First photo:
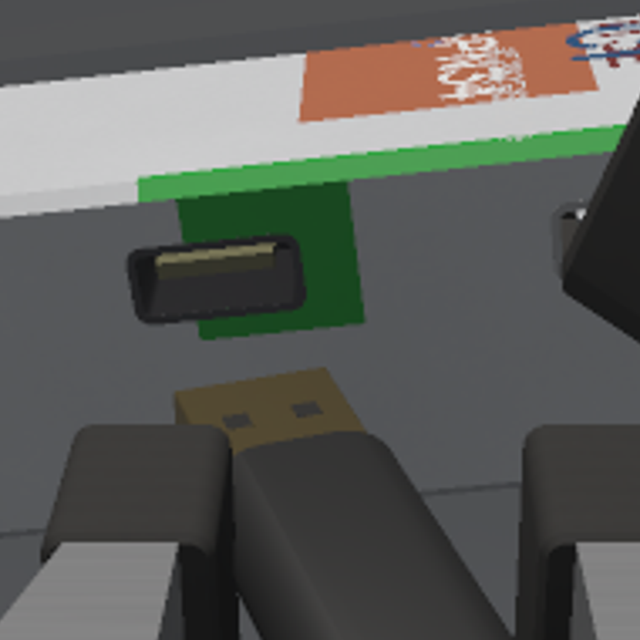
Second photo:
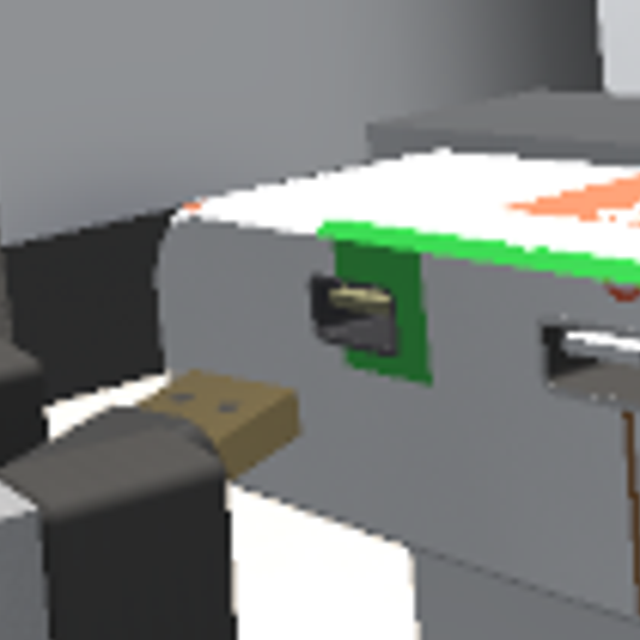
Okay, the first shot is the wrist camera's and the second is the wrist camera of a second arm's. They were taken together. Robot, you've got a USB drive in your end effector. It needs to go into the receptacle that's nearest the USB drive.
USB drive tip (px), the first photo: (250, 402)
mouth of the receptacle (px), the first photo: (216, 279)
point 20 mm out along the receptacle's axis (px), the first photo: (196, 386)
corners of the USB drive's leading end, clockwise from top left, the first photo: (172, 389), (325, 364), (325, 415), (175, 441)
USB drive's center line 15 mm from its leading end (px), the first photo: (311, 509)
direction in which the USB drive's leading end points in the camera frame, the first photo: [-0.33, -0.58, 0.75]
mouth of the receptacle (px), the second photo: (353, 315)
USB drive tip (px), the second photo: (247, 400)
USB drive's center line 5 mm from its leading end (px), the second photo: (212, 423)
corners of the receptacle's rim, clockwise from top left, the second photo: (312, 280), (389, 295), (395, 351), (318, 333)
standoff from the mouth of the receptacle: 14.2 mm
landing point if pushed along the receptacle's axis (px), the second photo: (376, 366)
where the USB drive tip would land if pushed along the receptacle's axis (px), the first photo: (260, 326)
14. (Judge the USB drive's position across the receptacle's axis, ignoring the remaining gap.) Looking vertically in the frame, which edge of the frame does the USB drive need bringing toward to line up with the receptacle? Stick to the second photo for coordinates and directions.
The top edge
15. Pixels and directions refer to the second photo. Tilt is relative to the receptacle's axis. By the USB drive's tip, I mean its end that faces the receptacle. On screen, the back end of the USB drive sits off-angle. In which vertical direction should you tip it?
Up
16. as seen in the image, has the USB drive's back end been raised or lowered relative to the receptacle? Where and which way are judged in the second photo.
it's been lowered.
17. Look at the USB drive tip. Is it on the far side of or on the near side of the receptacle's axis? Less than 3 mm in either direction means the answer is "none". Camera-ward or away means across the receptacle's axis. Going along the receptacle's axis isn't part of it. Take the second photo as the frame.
none
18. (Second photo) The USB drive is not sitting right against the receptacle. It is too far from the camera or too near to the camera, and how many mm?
Too near to the camera, by 1.6 mm.
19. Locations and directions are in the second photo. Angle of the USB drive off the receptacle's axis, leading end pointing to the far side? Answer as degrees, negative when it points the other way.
16
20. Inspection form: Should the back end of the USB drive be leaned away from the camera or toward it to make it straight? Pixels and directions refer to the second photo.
The back end should be leaned 16° away from the camera.
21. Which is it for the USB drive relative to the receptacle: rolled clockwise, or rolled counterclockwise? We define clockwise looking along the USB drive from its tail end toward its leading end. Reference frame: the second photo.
clockwise
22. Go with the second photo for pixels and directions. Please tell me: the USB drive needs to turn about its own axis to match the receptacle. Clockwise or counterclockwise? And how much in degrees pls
6° counterclockwise
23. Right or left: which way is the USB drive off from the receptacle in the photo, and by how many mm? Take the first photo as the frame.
Right, 4.1 mm
